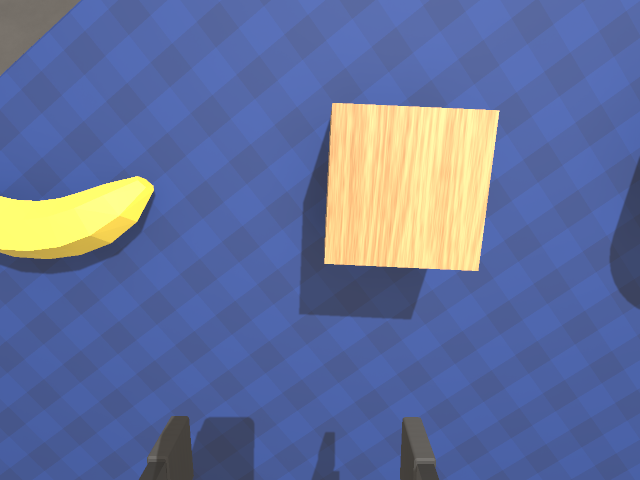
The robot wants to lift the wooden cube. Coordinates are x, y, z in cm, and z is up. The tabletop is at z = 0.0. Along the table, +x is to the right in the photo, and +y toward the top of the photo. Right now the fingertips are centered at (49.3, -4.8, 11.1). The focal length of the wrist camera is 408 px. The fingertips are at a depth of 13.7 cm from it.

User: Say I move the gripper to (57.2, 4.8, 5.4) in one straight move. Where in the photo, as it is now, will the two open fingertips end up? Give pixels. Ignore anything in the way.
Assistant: (407, 154) and (575, 153)

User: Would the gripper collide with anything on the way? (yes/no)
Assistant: yes

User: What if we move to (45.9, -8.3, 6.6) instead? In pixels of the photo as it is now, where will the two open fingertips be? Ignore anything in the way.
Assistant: (155, 443) and (307, 444)

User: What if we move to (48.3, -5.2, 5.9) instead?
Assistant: (207, 374) and (358, 375)

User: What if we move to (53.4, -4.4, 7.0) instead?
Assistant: (316, 373) and (479, 374)

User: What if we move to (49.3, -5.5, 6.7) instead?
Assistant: (224, 390) and (382, 391)

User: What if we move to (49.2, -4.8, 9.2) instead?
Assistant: (205, 411) and (389, 412)

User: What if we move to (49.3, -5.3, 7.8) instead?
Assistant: (217, 403) and (386, 404)

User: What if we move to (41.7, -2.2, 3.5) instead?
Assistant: (86, 297) and (224, 297)

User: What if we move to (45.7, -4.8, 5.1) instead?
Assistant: (156, 358) and (302, 358)
